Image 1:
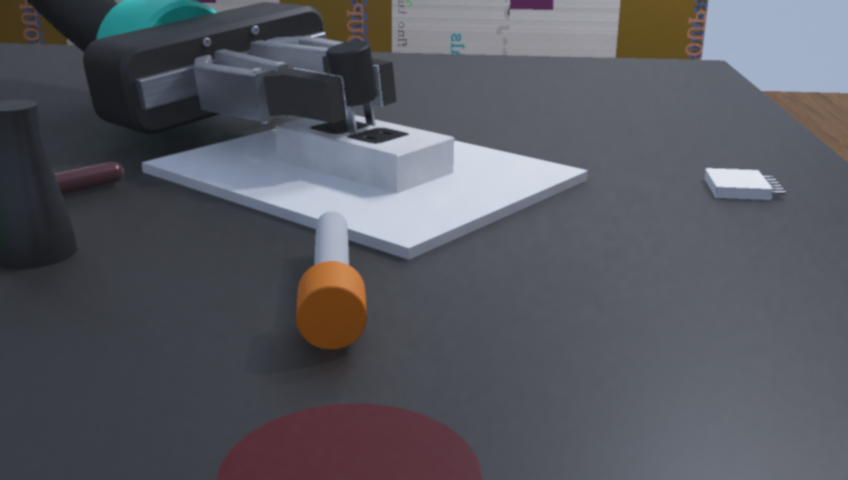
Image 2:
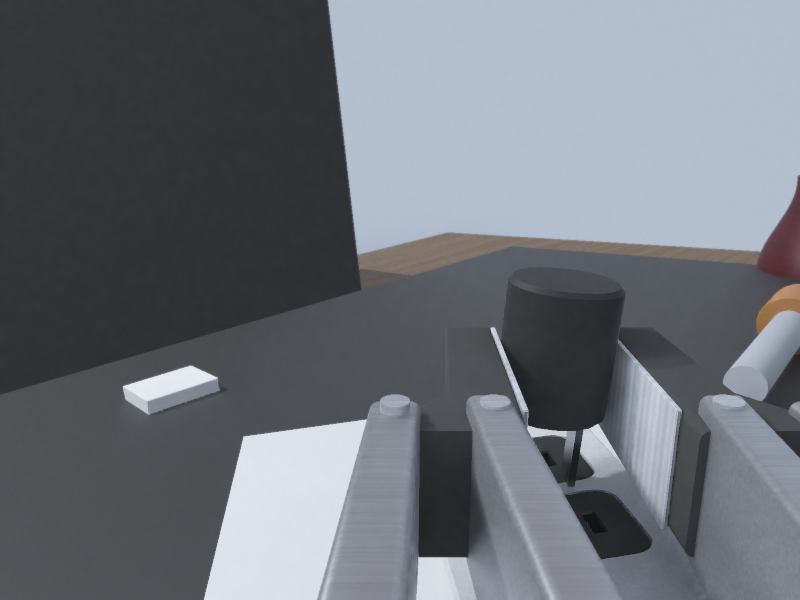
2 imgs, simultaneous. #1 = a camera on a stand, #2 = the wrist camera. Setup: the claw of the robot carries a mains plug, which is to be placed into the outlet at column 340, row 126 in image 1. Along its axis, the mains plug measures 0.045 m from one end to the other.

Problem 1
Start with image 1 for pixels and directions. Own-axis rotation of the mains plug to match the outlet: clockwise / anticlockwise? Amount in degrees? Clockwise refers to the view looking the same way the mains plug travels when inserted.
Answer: Anticlockwise, 7 degrees
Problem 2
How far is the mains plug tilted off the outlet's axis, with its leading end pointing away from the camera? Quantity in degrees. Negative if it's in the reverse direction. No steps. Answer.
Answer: +4
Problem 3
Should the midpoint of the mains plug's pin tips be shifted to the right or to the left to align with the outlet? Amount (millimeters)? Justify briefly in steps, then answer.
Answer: Leading end at (362, 129), outlet at (340, 126)
Gap along the axis ≈ 1.4 mm
Pushed straight in, it lands at (362, 131)
Its miss has a component of 22.0 px to the right
Scale that way ≈ 1.87 px/mm
Offset = 22.0 / 1.87 = 11.8 mm
Answer: Left, 11.8 mm
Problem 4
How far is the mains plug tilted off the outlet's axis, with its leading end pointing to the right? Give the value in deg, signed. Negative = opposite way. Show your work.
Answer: Leading end at (362, 129)
30 mm back along its center line: (352, 74)
If it were straight, that would be at (361, 72)
The difference has a component of 9.0 px to the left
At about 1.94 px/mm, that's 9.0 / 1.94 = 4.6 mm
Its top leans asin(4.6 / 30) = 9° that way, so its leading end points to the right
Answer: +9
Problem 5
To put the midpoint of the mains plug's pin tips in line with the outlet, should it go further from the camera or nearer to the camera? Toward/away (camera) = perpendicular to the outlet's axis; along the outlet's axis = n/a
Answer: Further
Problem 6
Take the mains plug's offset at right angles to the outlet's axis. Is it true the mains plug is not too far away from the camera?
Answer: Yes
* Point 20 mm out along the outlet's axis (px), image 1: (339, 89)
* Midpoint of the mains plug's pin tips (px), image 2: (538, 478)
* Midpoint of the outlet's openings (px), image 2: (562, 526)
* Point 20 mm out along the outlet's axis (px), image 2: (557, 431)
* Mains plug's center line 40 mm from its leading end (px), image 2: (563, 302)
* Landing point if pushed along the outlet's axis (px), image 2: (538, 484)
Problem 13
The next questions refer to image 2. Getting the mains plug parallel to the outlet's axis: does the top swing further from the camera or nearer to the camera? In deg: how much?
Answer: Further, 1 degree
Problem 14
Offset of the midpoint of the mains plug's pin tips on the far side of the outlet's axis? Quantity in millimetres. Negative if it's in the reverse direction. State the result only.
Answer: +16.3
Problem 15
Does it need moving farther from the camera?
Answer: No.
